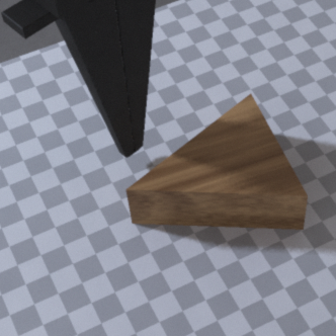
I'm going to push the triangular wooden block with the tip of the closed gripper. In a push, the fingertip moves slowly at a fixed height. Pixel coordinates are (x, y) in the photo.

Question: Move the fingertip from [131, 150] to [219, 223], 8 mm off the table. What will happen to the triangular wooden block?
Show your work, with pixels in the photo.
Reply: In the photo, it goes mostly right.
The center of mass is at [228, 175]. Projected to the push's height, it's at [228, 183].
The push's line passes below the center of mass.
Pushing right, below the center of mass, turns it counterclockwise.
Answer: It slides, and turns counterclockwise by about 45° (seen from above).
